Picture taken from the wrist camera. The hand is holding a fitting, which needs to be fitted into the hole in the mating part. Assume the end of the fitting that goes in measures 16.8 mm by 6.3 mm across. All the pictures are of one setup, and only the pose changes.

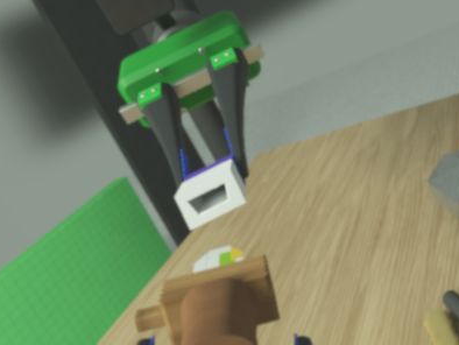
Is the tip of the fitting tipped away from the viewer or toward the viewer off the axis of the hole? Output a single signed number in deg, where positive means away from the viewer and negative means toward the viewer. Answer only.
-7
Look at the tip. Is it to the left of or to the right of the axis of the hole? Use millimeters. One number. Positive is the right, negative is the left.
7.9
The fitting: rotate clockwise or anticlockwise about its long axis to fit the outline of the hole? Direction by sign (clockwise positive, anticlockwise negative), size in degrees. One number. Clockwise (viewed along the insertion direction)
-13
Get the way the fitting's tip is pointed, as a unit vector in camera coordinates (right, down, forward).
[-0.07, -0.12, 0.99]
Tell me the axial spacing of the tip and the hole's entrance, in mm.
29.7

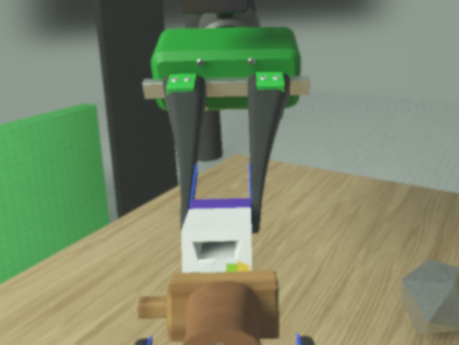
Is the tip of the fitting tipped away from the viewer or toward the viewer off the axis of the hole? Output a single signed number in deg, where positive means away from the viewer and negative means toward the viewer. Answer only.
1
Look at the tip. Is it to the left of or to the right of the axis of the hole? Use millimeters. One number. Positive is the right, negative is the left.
3.9
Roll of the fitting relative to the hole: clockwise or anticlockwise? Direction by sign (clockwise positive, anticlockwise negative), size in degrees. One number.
1
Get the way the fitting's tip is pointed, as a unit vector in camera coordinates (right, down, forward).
[-0.04, -0.02, 1.00]
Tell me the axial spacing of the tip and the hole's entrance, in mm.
9.0

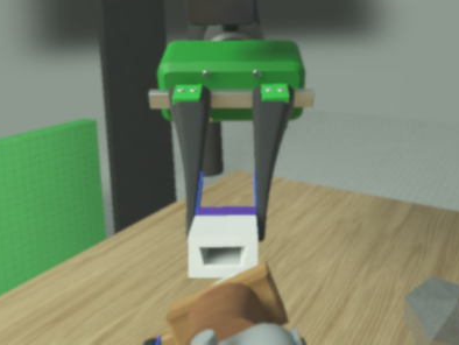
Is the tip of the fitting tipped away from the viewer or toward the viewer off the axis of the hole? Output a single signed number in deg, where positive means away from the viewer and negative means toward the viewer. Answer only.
7
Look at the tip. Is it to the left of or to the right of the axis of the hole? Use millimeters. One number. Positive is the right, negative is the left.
3.0
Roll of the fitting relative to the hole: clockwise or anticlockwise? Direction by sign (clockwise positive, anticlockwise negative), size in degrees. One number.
-22
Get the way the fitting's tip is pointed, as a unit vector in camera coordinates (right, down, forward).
[-0.04, 0.13, 0.99]
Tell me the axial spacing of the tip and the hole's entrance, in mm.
10.2

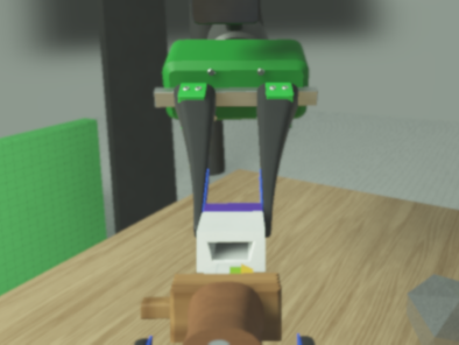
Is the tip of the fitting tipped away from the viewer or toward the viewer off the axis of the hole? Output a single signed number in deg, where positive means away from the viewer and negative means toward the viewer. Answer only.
0
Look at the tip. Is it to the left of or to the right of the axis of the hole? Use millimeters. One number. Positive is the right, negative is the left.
0.0
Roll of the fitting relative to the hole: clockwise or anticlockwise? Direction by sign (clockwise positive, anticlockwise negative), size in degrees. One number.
0
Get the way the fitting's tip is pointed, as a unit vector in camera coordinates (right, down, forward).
[-0.01, 0.01, 1.00]
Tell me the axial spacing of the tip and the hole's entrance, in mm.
12.3

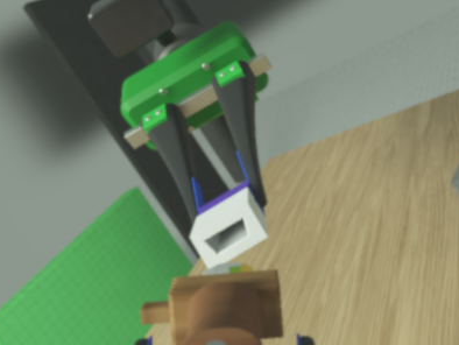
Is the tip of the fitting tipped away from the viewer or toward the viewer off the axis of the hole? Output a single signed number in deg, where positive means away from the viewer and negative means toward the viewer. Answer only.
0
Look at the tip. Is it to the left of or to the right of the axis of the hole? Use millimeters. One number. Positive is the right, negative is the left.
1.5
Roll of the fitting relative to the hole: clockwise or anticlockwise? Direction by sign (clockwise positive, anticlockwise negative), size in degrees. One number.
26
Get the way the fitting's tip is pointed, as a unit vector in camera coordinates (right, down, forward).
[-0.01, 0.01, 1.00]
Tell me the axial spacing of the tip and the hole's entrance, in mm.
14.8
